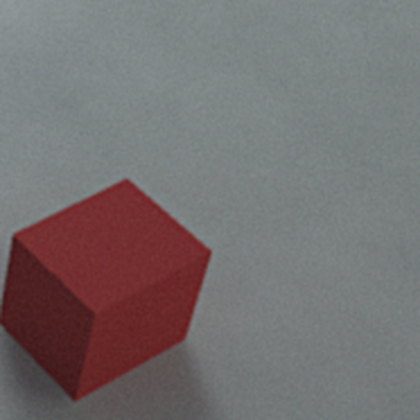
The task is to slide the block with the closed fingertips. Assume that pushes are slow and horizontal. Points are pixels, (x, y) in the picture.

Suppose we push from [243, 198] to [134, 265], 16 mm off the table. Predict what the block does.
It slides along with almost no turn.
